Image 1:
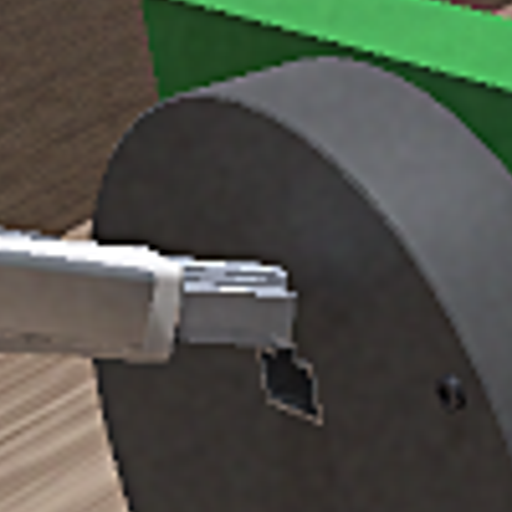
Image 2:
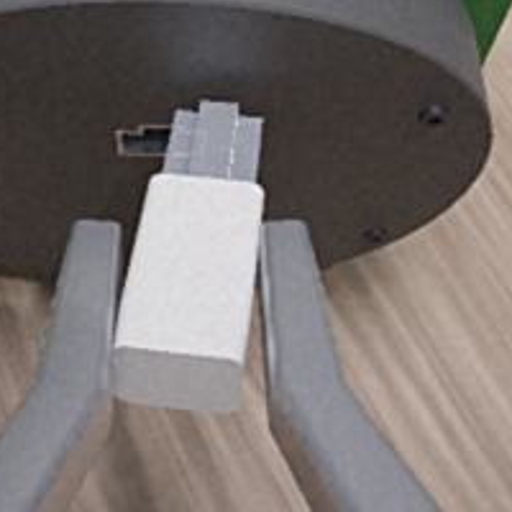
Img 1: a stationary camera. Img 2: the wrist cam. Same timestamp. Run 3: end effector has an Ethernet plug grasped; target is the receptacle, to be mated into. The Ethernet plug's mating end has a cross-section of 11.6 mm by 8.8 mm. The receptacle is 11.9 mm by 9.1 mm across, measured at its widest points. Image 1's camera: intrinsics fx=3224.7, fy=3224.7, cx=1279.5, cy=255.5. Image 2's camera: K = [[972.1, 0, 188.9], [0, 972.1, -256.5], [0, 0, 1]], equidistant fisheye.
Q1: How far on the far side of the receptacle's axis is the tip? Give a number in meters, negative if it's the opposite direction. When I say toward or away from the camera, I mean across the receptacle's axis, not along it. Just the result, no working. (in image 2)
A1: -0.013
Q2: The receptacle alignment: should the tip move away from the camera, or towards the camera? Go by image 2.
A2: away
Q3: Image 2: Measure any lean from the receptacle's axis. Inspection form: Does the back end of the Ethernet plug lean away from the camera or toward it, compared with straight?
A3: The back end leans 20° toward the camera.
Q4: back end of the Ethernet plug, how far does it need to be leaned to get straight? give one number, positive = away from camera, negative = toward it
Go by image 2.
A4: +20°
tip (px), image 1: (274, 312)
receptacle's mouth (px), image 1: (289, 384)
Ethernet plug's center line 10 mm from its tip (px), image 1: (198, 307)
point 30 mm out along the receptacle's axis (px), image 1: (76, 461)
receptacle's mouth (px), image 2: (161, 144)
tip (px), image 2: (218, 130)
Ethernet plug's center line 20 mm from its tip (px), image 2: (200, 237)
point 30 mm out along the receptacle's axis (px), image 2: (158, 332)
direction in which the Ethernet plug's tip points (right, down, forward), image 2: [0.13, -0.34, 0.93]
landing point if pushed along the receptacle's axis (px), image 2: (217, 103)
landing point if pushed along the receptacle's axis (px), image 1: (305, 301)
